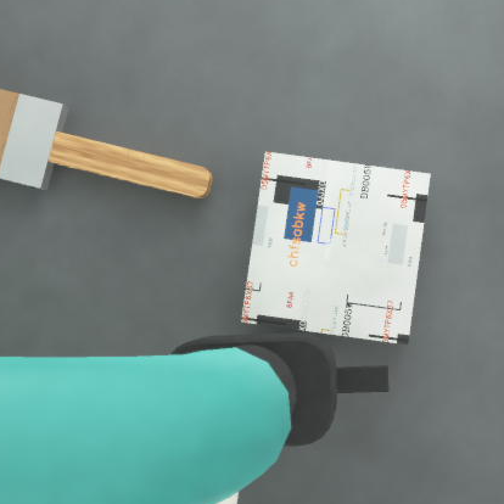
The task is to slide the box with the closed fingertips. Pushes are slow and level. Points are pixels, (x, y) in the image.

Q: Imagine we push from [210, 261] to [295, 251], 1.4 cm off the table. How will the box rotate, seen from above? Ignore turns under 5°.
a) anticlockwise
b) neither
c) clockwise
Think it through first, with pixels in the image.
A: In the image, it goes mostly right.
The center of mass is at [337, 249].
The push's line passes through the center of mass.
Pushing right, through the center of mass, slides it with almost no turn.
Answer: b
